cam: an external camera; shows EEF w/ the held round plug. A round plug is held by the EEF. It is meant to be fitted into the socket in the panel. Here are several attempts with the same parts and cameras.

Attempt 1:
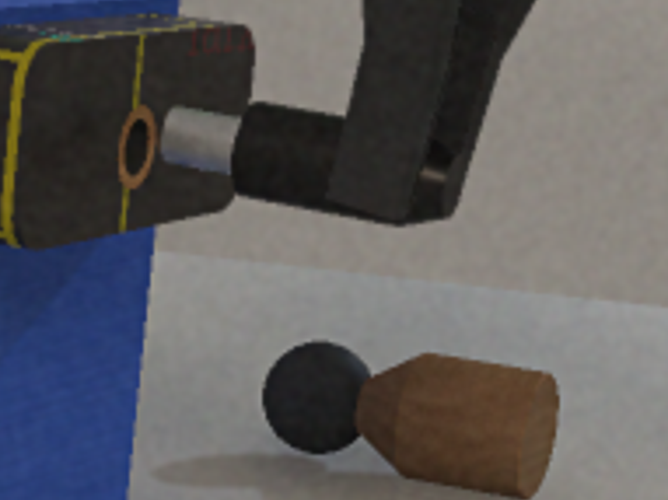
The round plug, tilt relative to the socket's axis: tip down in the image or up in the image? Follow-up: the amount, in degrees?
1.7° up

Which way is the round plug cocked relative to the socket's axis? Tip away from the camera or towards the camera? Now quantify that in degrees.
2.3° towards
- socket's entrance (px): (136,147)
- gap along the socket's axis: 7 mm

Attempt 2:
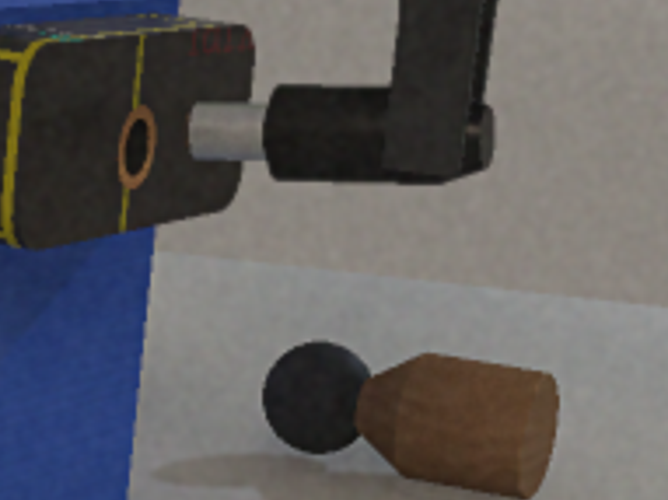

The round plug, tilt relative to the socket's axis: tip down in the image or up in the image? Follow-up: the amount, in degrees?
7.1° down

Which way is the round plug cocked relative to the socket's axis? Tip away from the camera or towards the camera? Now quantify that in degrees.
5.2° towards
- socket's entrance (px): (136,147)
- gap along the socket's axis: 8 mm

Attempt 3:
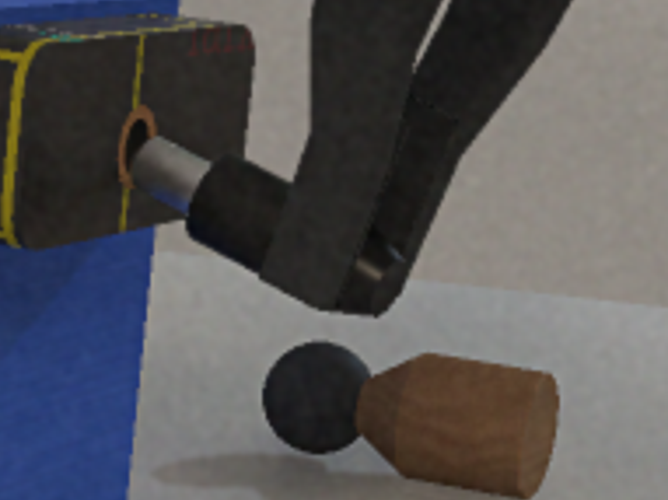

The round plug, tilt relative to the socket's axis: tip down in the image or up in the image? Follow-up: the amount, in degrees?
16.5° up

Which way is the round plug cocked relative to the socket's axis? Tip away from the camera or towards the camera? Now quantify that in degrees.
3.6° away
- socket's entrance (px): (136,147)
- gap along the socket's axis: 1 mm

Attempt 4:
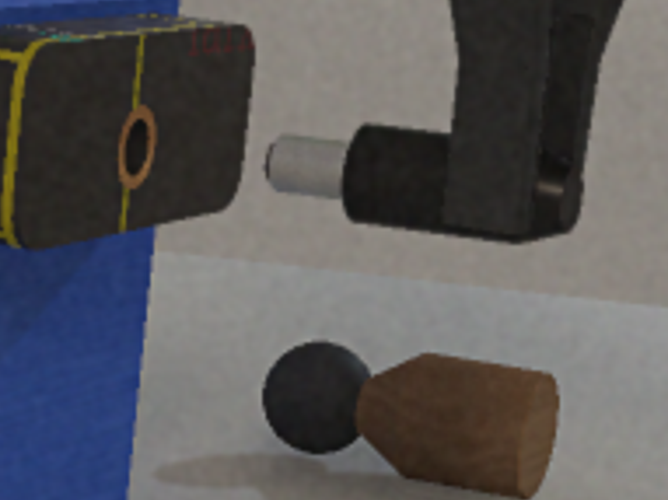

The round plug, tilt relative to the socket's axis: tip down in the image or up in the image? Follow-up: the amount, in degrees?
1.4° down

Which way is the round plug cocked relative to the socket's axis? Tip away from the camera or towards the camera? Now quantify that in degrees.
1.1° away
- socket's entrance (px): (136,147)
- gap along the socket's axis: 27 mm

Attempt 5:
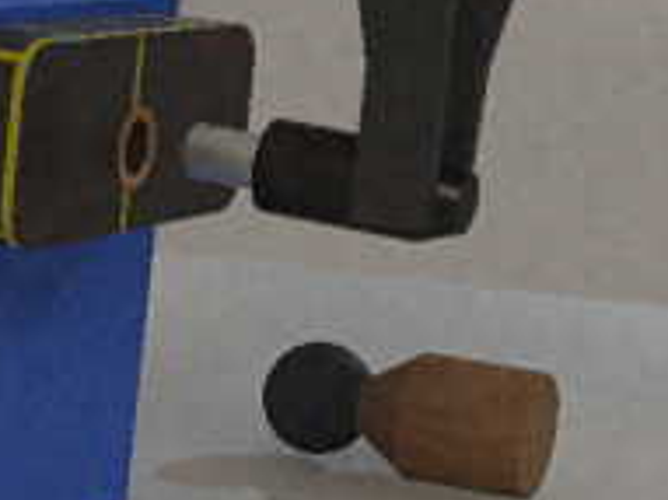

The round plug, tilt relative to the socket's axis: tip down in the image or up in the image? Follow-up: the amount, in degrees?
2.0° up

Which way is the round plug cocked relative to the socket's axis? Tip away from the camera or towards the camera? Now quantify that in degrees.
0.6° towards
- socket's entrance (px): (136,147)
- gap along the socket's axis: 5 mm

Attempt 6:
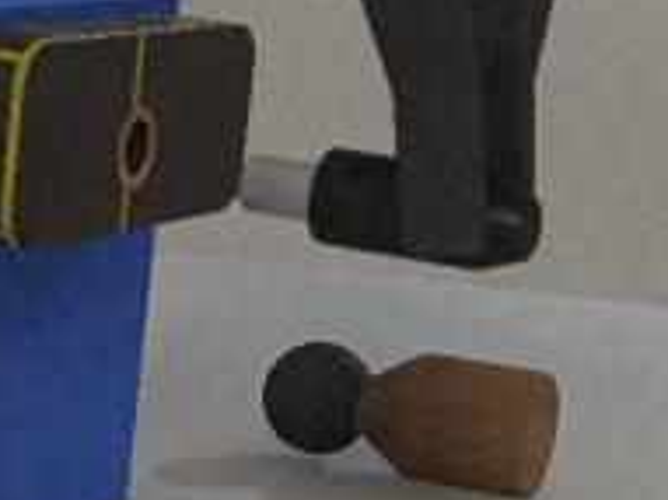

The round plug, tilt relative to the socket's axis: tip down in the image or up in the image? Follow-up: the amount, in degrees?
0.5° up

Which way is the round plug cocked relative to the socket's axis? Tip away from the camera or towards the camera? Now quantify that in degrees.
3.1° away
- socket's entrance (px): (136,147)
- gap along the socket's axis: 19 mm

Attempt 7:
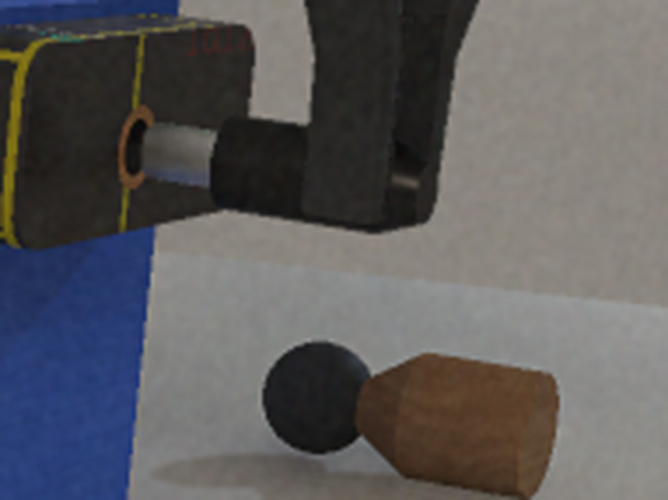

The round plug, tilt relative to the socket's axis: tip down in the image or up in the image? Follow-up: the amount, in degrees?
0.0°

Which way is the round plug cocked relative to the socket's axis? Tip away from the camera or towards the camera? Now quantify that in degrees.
0.0°
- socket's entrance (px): (136,147)
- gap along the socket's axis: 2 mm

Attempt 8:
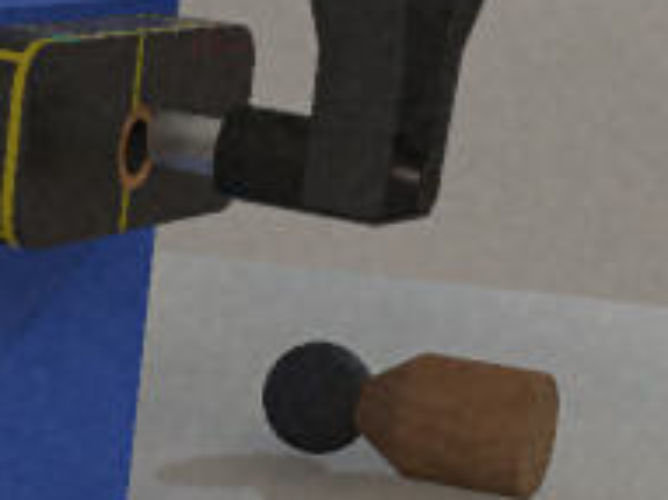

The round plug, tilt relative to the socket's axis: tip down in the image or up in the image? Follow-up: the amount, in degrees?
1.5° up

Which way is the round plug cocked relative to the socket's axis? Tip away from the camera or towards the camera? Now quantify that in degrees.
0.9° away
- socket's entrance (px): (136,147)
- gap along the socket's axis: 1 mm
